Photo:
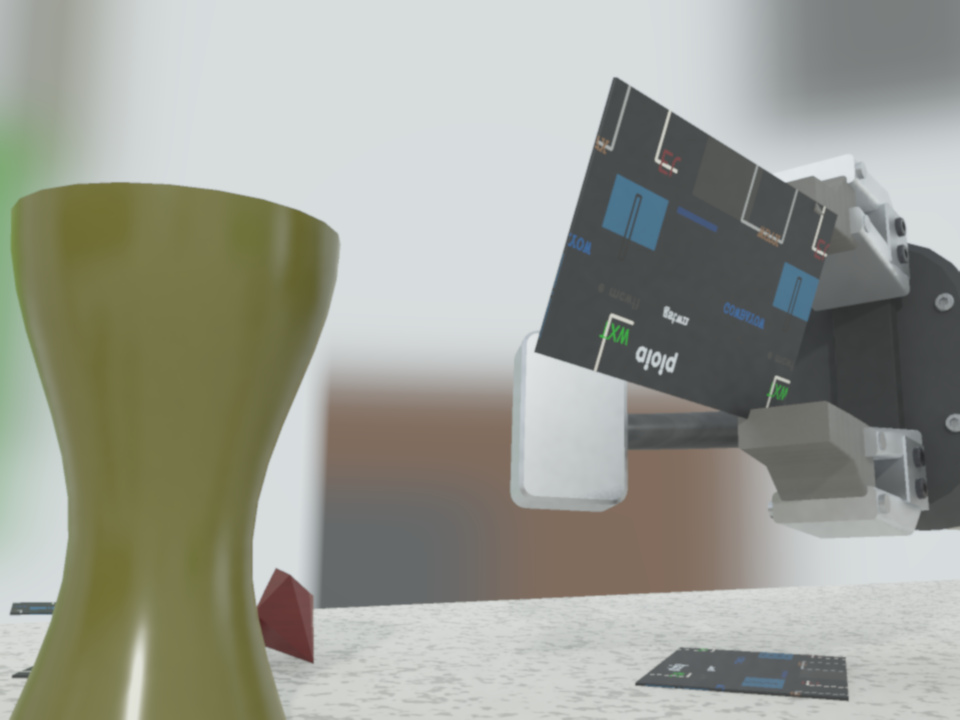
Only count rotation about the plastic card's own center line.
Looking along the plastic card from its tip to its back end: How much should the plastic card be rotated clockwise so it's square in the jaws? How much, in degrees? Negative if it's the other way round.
-21

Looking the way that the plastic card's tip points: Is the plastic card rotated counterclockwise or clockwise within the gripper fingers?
counterclockwise

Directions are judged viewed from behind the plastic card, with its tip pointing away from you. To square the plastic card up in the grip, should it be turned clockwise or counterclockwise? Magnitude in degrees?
21° clockwise

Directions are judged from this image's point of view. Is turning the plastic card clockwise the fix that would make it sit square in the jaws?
no
